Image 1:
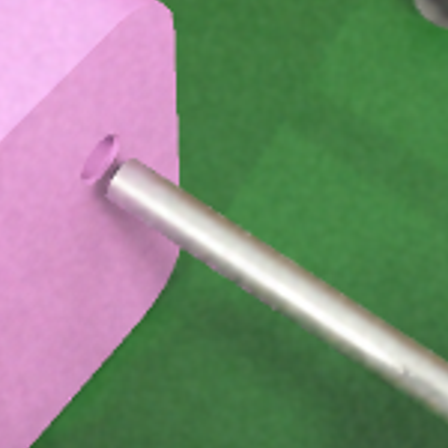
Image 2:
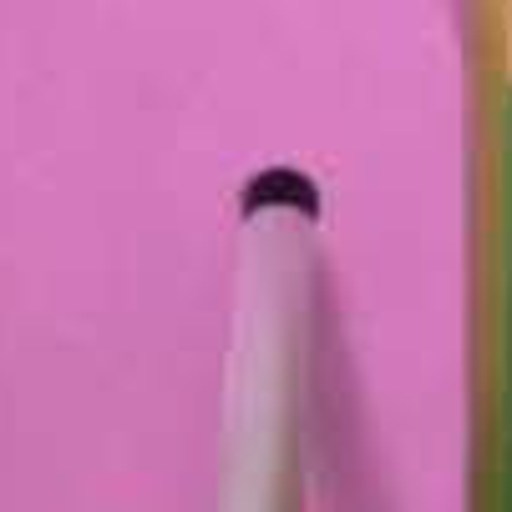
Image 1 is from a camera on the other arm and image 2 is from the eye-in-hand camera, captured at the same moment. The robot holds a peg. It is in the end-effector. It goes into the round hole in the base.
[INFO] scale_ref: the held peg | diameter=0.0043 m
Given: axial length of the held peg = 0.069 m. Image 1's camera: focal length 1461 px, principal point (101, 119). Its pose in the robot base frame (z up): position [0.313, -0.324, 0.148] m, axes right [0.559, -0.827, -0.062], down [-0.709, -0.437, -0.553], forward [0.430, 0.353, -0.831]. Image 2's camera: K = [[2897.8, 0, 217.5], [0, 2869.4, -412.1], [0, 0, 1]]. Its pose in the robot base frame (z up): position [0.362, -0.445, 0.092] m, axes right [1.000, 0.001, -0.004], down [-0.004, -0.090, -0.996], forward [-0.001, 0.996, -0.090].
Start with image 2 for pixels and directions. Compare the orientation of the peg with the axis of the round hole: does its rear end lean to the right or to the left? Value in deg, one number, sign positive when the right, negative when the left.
3
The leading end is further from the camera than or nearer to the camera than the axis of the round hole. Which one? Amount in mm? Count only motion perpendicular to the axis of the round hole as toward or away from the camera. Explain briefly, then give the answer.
Image 2: leading end at (280, 236), round hole at (280, 209)
Image 1: leading end at (116, 175), round hole at (100, 159)
Let g be the gap along the axis, d the offset away from image 2's camera, and s the offset to the right in image 2
s ≈ 0.4 mm
In image 2 it looks 1.5 mm out along the axis: 0.31 g + 0.95 d = 1.5
In image 1 it looks 2.0 mm out along the axis: 0.93 g + 0.3 d + 0.23 s = 2.0
Solving: g = 1.7 mm, d = 1.0 mm
So: Further, 1.0 mm
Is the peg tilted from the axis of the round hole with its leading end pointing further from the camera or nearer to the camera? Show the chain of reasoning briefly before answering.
If it were straight, the peg would be seen about 18° from end-on
It's seen about 22° from end-on
Its rear end leans 22 - 18 = 4° further from the camera, so its leading end points nearer to the camera
So: Nearer
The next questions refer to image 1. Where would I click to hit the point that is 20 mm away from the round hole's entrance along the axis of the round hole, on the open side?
(287, 284)
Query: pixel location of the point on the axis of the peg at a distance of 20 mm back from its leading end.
(308, 301)
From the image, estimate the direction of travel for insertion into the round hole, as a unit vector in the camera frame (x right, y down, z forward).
[-0.77, -0.50, 0.39]
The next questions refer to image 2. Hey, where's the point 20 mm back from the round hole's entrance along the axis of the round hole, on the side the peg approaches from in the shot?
(251, 326)
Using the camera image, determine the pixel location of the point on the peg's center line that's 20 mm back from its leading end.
(267, 387)
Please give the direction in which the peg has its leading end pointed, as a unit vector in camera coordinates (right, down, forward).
[0.05, -0.17, 0.98]
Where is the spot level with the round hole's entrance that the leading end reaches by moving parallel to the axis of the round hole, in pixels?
(282, 227)
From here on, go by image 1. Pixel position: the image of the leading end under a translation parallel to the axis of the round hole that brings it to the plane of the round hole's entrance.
(101, 165)
